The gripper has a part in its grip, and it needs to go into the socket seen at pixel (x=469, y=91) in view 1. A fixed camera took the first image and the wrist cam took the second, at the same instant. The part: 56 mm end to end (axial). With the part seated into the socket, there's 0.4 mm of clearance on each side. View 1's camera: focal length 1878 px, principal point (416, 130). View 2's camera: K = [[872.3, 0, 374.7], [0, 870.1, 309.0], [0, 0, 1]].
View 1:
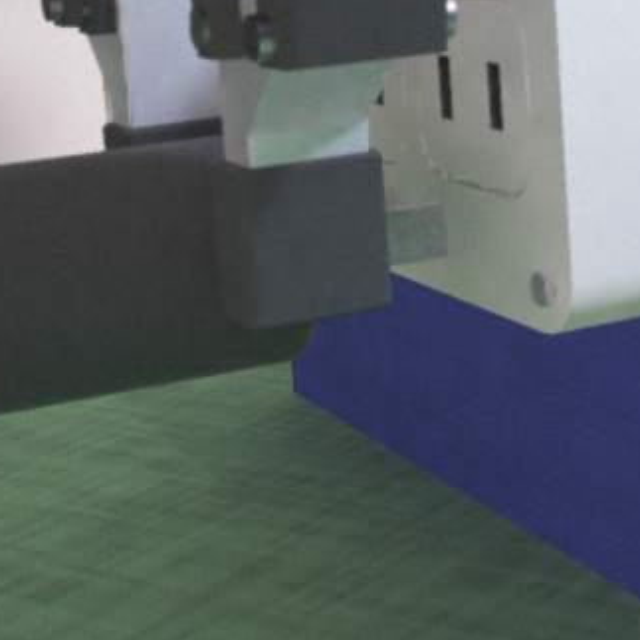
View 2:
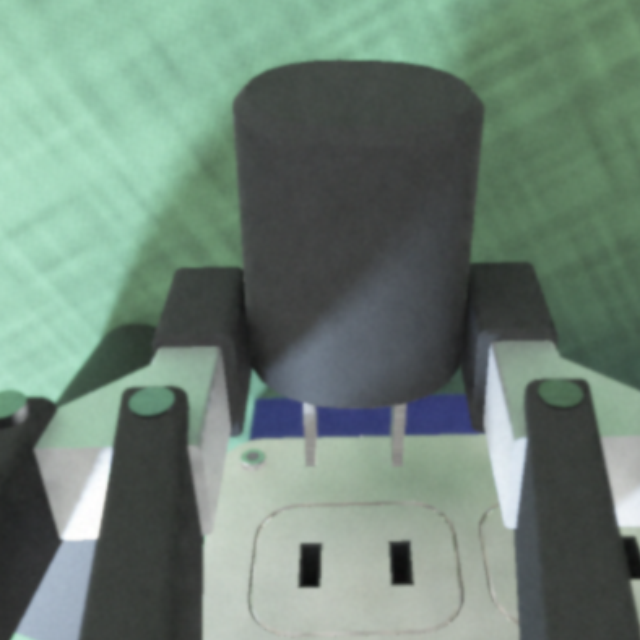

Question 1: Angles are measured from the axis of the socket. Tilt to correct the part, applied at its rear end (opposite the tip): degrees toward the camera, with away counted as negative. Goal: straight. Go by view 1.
2°

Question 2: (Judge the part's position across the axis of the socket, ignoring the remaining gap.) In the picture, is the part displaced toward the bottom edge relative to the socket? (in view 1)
Yes

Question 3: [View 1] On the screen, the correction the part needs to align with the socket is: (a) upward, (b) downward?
(a) upward

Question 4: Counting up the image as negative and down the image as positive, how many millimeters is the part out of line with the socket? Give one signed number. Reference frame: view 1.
+14.2 mm

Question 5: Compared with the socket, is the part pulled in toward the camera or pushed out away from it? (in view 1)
Pushed out

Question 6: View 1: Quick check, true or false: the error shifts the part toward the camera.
False
